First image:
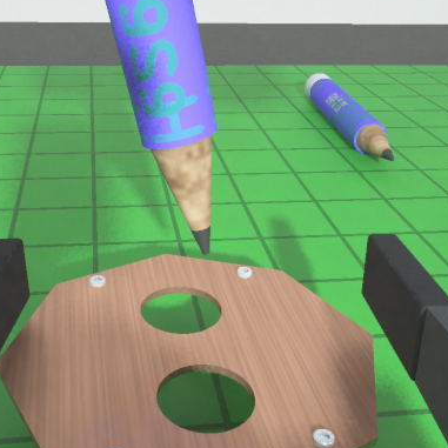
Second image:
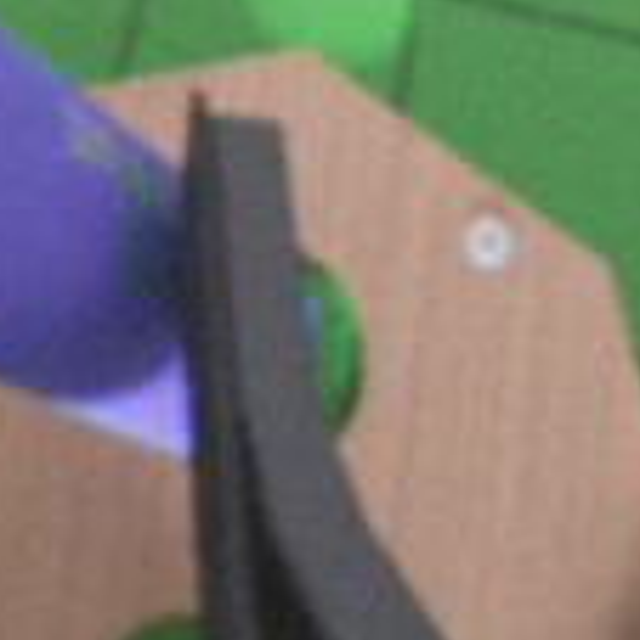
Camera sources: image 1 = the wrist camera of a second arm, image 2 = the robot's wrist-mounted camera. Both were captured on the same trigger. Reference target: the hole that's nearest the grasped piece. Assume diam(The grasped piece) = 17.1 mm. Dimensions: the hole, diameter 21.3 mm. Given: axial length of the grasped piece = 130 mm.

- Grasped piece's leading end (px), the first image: (206, 253)
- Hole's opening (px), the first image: (181, 309)
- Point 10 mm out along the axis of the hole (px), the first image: (182, 276)
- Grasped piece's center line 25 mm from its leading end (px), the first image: (184, 156)
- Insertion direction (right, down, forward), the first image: [-0.03, 0.85, 0.53]
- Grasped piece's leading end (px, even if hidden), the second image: (305, 386)
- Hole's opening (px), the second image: (257, 351)
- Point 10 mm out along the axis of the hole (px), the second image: (251, 352)
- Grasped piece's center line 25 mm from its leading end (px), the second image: (227, 342)
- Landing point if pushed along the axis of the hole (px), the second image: (310, 381)
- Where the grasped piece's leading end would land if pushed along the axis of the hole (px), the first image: (202, 310)

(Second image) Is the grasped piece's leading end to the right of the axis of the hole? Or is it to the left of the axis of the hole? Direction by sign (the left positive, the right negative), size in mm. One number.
-5

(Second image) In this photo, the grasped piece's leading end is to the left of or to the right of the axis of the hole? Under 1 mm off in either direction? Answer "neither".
Right

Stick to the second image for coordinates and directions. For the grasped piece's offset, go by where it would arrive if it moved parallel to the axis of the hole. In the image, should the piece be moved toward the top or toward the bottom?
Top

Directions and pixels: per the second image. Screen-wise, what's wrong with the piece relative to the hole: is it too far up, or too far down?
It's too far down on the screen.

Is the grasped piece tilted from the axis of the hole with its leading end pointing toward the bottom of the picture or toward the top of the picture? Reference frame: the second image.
Down

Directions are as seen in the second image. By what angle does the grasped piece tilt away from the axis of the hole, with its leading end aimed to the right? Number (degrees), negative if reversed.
+12

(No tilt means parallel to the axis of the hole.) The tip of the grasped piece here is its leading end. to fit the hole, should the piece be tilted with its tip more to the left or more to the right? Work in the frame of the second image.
left
